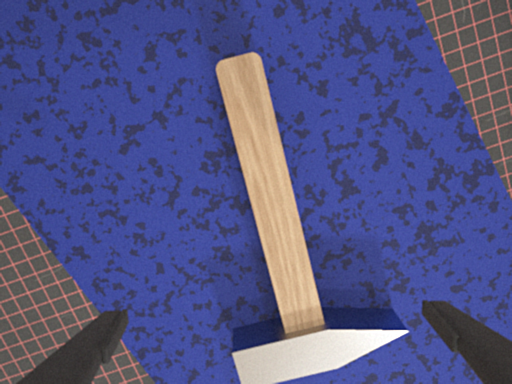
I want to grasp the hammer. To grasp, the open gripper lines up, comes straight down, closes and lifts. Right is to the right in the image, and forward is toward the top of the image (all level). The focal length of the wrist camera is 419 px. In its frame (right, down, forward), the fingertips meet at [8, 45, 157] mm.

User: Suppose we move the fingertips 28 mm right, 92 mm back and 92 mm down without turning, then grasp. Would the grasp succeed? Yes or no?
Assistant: No
